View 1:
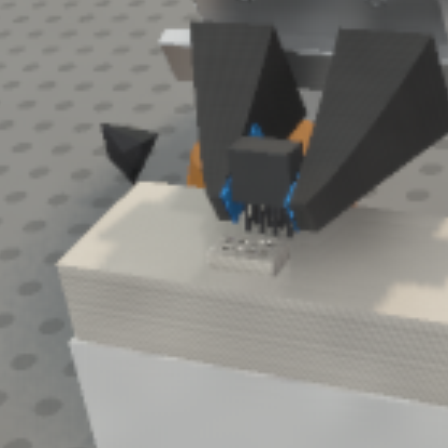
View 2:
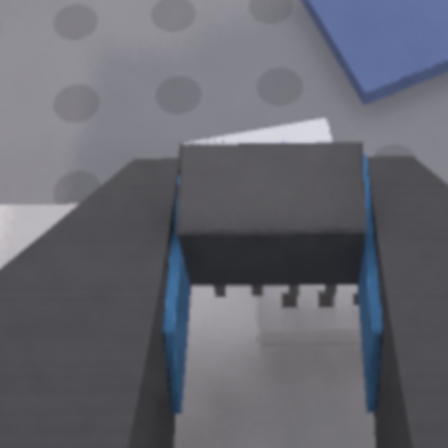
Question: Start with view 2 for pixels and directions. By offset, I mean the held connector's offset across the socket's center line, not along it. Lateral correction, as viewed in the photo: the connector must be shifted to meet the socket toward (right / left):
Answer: Right
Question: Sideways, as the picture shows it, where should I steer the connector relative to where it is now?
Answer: Further right
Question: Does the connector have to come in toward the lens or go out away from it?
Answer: out
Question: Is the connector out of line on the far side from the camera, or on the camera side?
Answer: On the camera side, 1.3 mm.
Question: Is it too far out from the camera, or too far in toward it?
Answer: Too far in toward the camera, 1.3 mm.
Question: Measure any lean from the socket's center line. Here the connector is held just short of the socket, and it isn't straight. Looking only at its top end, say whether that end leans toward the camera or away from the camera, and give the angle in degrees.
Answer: Toward the camera, 5.9°
